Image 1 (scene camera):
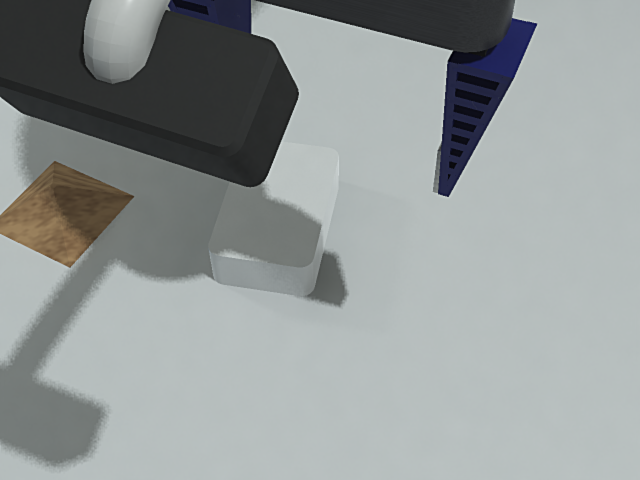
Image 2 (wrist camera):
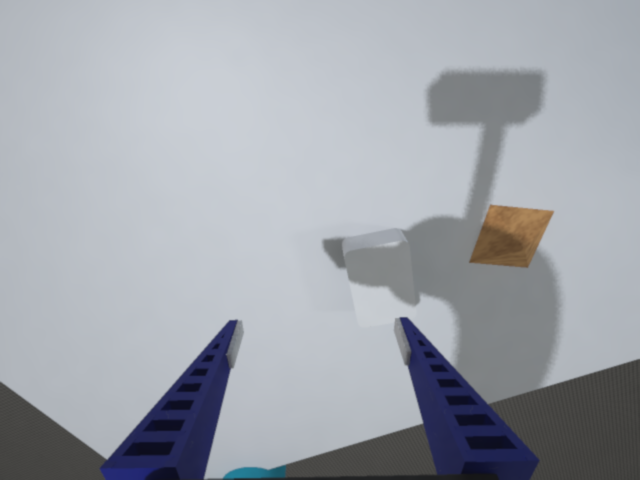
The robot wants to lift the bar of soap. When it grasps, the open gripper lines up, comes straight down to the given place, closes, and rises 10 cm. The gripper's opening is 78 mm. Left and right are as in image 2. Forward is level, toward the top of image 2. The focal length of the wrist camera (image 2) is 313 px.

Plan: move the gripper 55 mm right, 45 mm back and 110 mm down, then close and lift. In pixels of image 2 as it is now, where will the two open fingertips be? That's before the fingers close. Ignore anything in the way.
[336, 279] and [423, 277]

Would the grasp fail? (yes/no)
no
